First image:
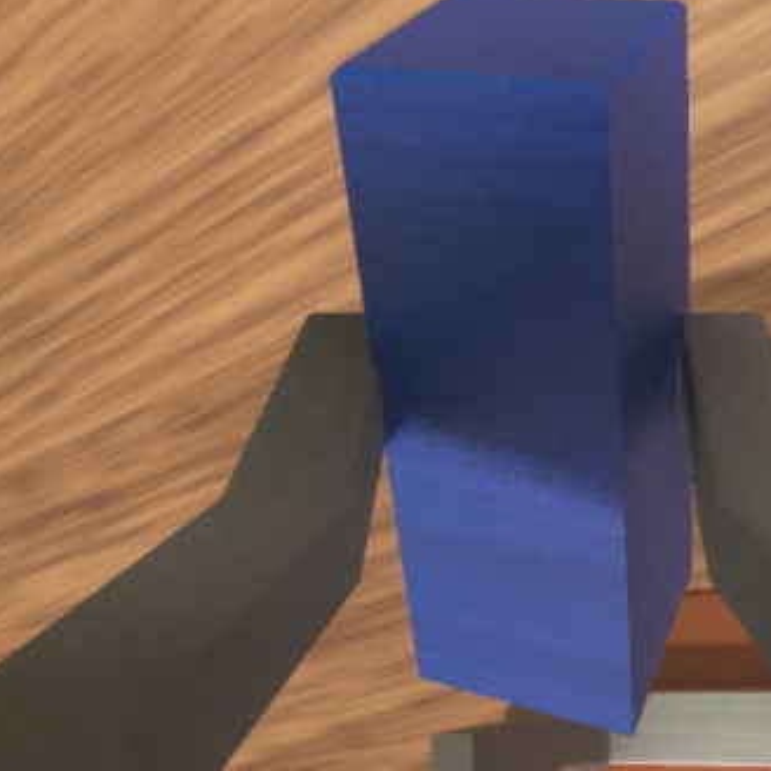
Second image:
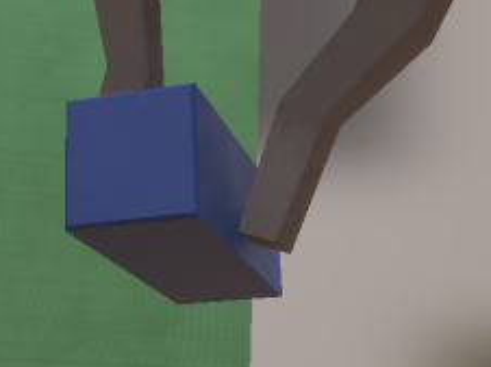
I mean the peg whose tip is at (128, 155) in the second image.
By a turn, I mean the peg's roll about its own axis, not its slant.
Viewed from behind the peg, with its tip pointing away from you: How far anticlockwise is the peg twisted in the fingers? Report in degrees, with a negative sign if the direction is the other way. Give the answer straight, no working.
-21

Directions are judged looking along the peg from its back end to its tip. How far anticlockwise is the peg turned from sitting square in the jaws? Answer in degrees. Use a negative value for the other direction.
-21

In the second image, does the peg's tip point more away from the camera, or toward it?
toward
